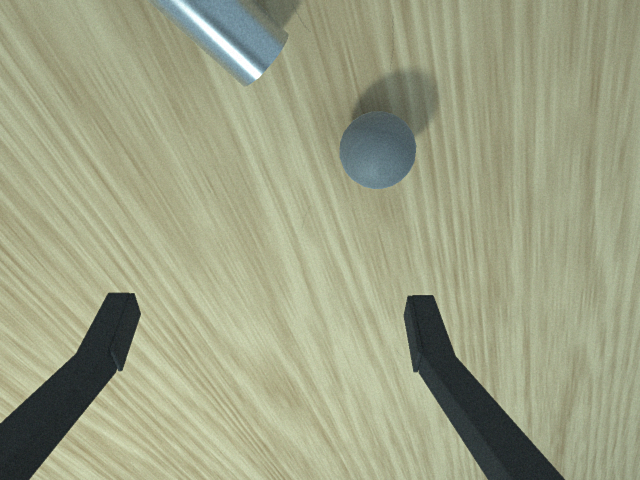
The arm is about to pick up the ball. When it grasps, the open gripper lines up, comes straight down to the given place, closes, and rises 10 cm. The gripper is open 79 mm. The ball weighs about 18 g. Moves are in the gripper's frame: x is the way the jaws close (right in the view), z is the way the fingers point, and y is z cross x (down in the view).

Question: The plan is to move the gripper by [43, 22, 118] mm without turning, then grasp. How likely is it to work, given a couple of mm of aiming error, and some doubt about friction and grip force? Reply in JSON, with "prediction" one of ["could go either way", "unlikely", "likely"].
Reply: {"prediction": "could go either way"}
